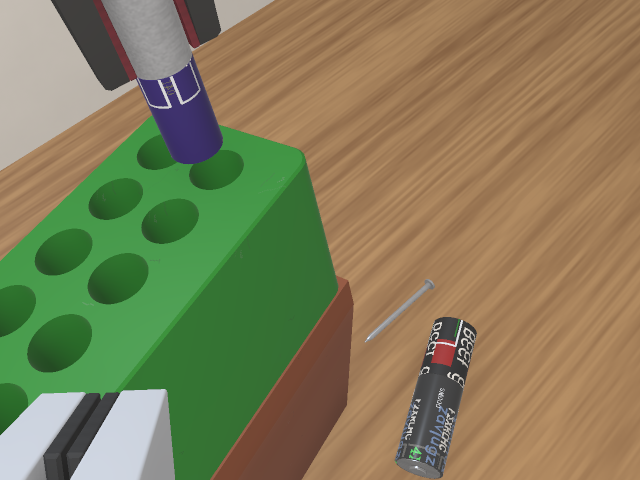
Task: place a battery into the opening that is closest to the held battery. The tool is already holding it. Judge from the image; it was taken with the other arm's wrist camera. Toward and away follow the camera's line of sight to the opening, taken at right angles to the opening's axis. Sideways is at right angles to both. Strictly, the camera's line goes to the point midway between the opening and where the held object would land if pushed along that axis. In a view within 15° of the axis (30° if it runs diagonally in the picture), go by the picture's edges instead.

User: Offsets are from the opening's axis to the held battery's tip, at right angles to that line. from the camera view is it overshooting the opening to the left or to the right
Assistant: to the left
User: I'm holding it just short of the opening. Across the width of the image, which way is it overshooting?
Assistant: To the left.
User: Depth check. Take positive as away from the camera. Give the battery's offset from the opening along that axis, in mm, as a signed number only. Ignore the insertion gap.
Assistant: +4.2
